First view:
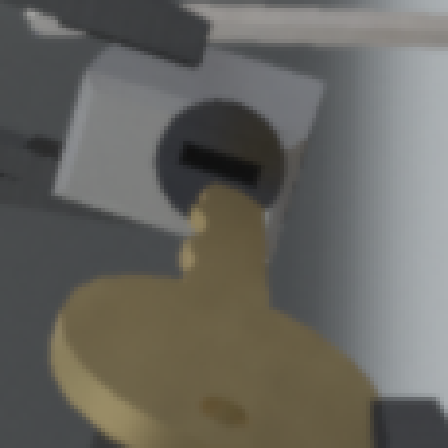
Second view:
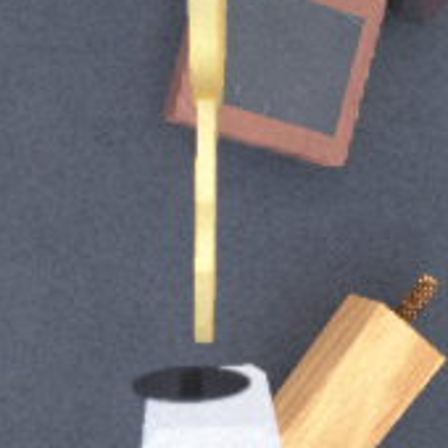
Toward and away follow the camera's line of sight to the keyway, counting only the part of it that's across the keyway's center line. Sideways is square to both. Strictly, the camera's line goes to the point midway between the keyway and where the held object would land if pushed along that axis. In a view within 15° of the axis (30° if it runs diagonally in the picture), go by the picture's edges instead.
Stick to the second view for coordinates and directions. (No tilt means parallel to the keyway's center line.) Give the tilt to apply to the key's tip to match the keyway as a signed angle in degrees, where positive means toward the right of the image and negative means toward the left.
+3°
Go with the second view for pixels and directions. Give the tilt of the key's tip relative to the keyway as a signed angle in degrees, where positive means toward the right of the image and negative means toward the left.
-3°
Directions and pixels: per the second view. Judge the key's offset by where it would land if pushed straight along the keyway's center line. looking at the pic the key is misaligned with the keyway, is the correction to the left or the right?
to the left
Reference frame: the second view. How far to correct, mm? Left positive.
1.6 mm
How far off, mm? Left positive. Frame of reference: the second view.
-1.6 mm
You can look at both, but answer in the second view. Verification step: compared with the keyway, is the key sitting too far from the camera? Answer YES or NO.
YES
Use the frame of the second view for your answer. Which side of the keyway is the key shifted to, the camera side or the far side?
The far side, 1.5 mm.
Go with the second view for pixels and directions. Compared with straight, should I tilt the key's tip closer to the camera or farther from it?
Farther from the camera.
